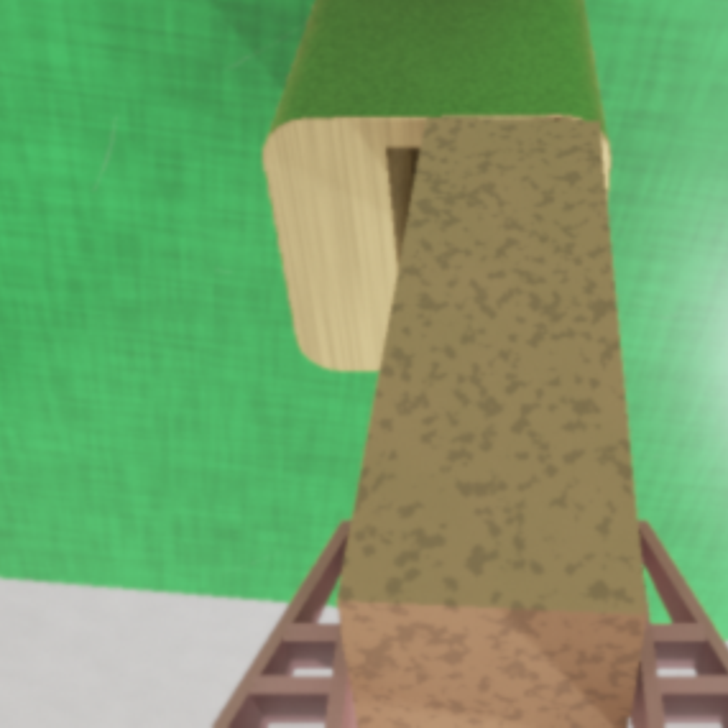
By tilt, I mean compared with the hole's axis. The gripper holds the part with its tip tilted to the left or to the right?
The tip is tilted to the right.

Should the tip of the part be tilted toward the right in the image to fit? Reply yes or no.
no

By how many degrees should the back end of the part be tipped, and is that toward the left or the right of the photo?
2°, toward the right.

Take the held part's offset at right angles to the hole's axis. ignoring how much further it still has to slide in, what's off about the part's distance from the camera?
it's too close

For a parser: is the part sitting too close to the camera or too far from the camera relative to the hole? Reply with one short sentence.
It is too close to the camera.

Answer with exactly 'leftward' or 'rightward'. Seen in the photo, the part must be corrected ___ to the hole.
leftward

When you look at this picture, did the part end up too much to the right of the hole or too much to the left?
right
